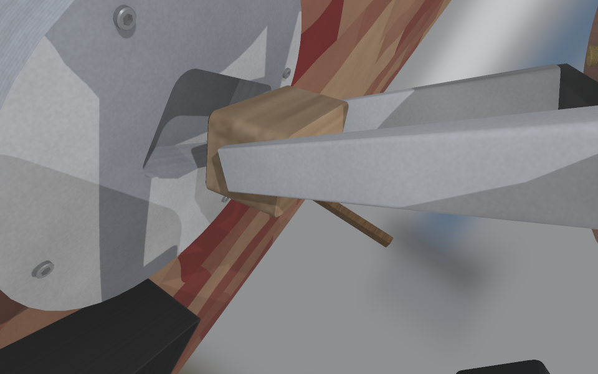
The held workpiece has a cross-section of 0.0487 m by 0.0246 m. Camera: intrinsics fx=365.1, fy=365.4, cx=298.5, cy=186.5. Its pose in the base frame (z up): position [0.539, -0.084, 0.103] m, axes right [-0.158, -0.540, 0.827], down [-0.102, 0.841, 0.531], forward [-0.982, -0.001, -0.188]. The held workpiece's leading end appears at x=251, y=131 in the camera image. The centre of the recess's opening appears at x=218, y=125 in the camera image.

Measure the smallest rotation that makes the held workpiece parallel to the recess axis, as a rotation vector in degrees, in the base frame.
[-12, -7, 0]
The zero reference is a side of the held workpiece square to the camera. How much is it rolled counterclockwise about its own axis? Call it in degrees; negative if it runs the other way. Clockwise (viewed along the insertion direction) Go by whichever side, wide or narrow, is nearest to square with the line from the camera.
24.4
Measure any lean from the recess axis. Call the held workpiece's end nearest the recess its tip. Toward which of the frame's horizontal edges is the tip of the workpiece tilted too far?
Toward the bottom edge
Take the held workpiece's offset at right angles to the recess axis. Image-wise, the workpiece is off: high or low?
High
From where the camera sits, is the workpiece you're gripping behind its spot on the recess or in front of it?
Behind
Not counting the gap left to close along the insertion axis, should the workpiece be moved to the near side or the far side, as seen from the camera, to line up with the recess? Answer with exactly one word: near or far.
near
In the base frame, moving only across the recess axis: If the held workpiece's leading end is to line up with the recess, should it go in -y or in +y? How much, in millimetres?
+y, 4 mm
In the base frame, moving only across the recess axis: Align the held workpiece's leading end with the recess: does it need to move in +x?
yes
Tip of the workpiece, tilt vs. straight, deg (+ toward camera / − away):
-6.8°
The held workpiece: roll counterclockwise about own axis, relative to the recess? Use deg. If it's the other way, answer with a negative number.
15.1
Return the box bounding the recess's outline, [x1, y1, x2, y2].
[136, 65, 275, 181]
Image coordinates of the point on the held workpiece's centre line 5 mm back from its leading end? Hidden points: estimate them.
x=264, y=135
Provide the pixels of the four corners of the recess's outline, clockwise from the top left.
x=181, y=65, x=275, y=86, x=240, y=159, x=136, y=181
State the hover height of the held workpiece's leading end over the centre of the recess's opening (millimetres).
6 mm
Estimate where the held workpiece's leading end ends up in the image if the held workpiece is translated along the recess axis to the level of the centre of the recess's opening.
x=237, y=122
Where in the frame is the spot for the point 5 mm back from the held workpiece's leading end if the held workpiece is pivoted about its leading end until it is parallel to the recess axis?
x=263, y=139
